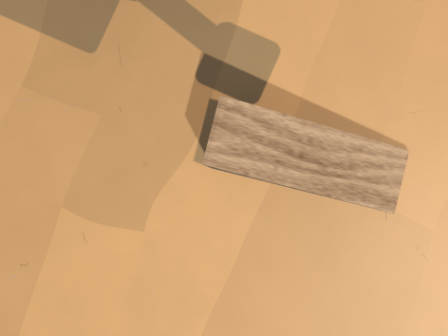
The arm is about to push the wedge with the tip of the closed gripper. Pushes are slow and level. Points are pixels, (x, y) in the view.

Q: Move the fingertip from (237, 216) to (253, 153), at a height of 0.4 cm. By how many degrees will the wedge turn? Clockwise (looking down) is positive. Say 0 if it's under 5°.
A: 20
